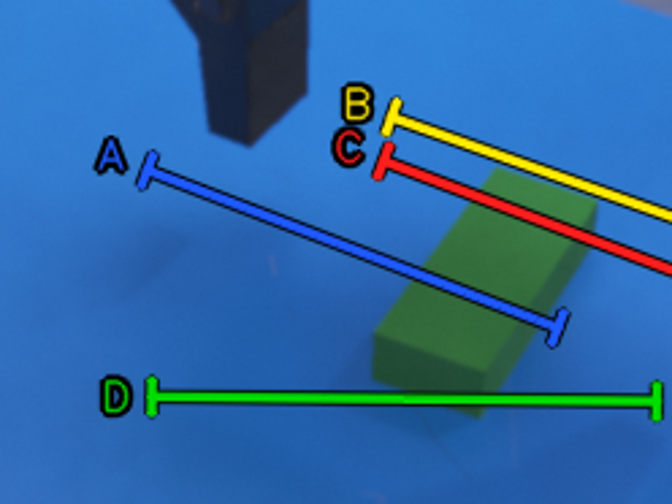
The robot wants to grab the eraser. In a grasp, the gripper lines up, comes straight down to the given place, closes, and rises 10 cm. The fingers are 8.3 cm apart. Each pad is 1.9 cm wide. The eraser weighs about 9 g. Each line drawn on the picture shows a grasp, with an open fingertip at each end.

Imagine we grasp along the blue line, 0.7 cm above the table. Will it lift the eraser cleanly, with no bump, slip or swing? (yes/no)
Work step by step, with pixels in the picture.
Open fingertips: [147, 170] and [557, 327]
Way in: clear.
The fingers overlap it by 0.4 cm from their tips.
Width at the pads: 2.0 cm
Once gripped, the pads press on it head-on.
Weight: about 9 g
Center of mass: [488, 286], 0.5 cm horizontally from the middle of where it's gripped
The pads can hold that.
Answer: yes
